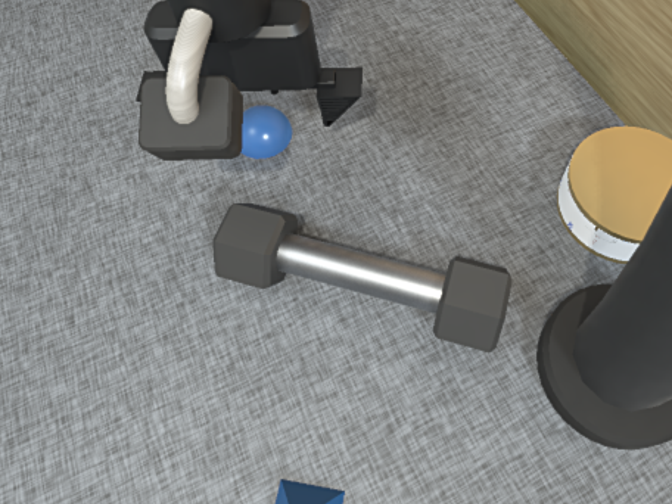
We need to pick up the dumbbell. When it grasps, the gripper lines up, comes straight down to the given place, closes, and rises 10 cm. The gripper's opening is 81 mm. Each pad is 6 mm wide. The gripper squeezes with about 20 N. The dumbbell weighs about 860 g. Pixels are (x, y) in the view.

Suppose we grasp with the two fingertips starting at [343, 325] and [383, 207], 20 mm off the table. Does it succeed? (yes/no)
yes
